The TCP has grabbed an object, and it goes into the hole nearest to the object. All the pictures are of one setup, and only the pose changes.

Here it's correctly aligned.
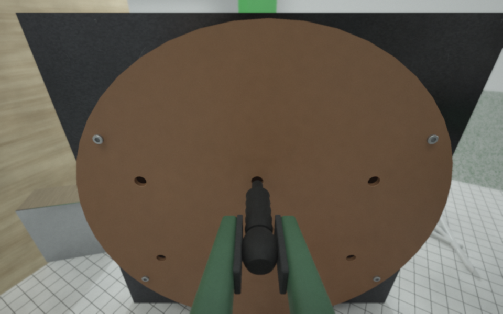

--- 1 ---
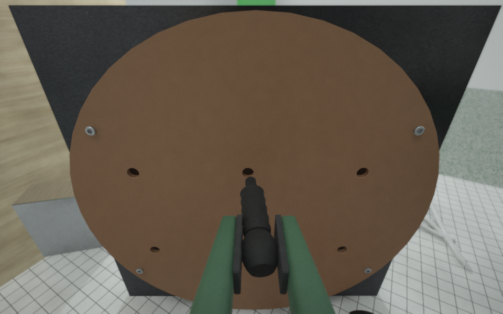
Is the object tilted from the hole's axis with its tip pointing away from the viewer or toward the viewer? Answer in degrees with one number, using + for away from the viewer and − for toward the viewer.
-5

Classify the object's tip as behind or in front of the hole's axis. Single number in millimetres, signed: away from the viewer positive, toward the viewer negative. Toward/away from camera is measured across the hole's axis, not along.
0
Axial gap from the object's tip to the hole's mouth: 7 mm

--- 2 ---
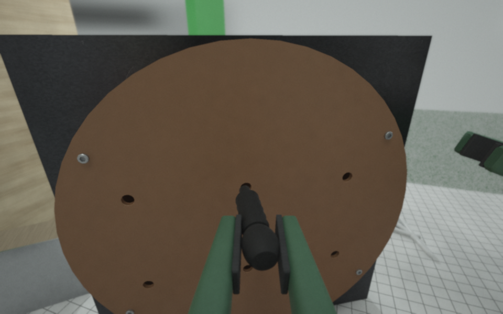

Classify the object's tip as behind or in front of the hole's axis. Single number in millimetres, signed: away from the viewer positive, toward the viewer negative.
-4
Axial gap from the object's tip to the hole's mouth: 8 mm

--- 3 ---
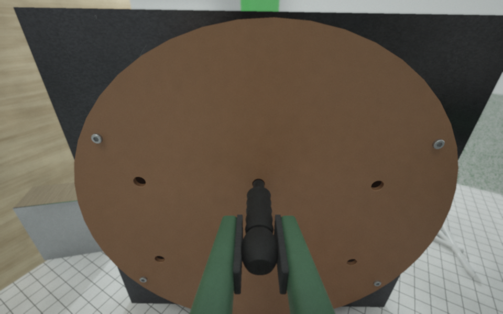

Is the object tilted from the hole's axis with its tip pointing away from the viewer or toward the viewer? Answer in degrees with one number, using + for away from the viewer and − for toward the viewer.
0

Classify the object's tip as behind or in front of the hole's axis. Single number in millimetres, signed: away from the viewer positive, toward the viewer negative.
0
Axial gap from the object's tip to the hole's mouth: 0 mm

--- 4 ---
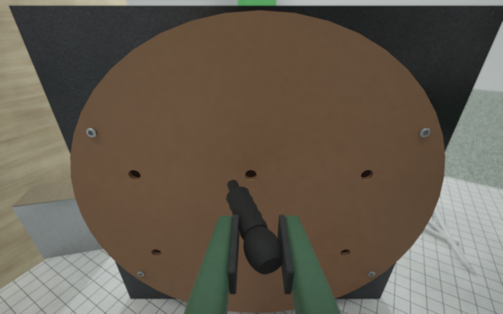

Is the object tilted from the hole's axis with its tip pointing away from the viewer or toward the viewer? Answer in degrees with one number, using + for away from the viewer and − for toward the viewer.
-2

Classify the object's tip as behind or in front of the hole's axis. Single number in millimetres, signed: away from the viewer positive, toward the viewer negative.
+2
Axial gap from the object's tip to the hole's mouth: 7 mm

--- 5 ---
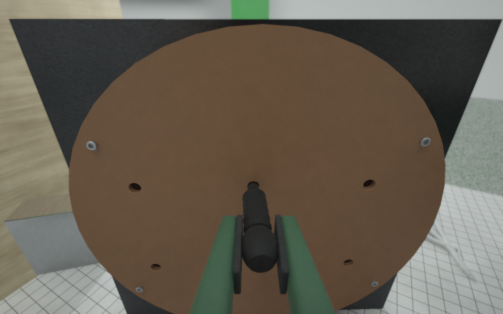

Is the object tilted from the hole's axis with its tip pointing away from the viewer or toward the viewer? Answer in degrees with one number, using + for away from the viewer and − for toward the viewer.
+2

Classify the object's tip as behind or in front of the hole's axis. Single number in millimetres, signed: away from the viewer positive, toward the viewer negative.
0
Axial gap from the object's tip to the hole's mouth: 1 mm

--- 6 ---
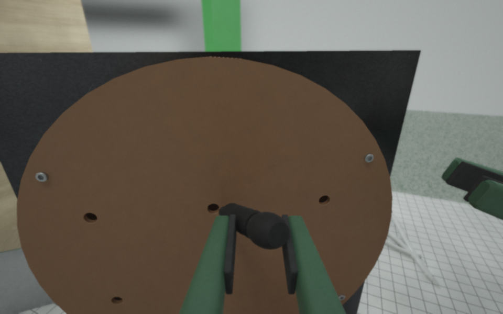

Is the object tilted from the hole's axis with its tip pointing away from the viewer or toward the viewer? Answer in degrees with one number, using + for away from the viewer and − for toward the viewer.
+25

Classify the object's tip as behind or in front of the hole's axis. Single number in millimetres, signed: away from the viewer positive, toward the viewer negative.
-1
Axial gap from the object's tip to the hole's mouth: 4 mm

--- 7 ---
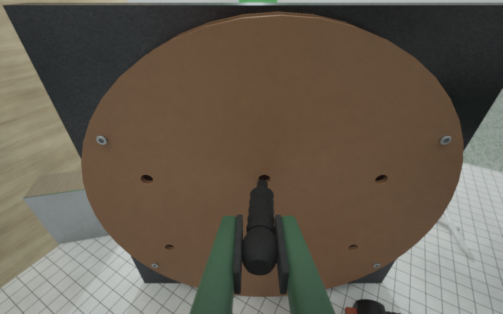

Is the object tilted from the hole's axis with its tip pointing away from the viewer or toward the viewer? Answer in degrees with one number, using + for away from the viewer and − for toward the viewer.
+6

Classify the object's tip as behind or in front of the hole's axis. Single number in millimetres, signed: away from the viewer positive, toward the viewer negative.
0
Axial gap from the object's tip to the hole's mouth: 3 mm
